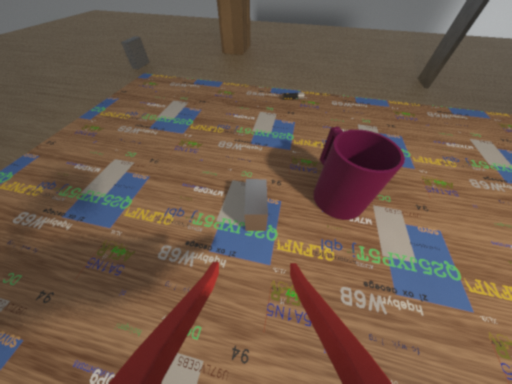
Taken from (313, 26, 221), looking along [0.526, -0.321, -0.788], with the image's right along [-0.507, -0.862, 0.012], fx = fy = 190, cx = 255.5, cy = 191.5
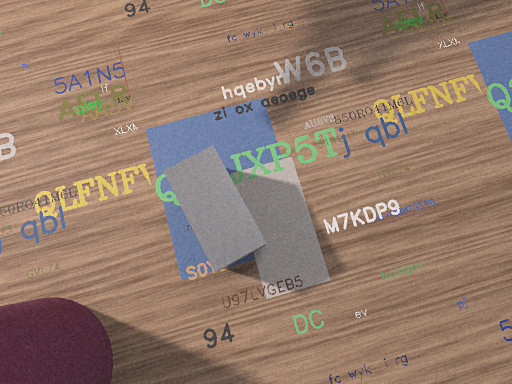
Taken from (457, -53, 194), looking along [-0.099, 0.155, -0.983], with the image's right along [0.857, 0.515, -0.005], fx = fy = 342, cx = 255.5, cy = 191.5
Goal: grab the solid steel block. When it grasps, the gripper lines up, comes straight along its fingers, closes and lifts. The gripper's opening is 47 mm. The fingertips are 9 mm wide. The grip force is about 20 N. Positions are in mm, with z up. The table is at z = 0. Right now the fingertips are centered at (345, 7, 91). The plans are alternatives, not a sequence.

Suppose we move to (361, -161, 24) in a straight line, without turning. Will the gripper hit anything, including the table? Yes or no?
Yes

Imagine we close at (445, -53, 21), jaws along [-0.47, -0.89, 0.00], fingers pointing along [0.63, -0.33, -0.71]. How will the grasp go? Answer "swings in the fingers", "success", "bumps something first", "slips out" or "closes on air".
success

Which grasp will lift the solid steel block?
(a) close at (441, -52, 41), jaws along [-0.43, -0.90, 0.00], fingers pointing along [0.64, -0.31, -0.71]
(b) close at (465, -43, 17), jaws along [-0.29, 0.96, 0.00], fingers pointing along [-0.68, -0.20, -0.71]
(a)

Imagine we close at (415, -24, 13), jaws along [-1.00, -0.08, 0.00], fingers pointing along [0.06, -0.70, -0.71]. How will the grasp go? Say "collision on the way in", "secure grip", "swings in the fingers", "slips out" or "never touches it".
slips out

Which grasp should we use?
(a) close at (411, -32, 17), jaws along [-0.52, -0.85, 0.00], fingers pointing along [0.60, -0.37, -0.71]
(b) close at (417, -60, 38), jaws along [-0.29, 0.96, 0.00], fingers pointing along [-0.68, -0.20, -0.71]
(a)

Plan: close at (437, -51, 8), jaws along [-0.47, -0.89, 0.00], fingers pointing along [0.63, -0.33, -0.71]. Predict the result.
It's held firmly, and lifts cleanly.
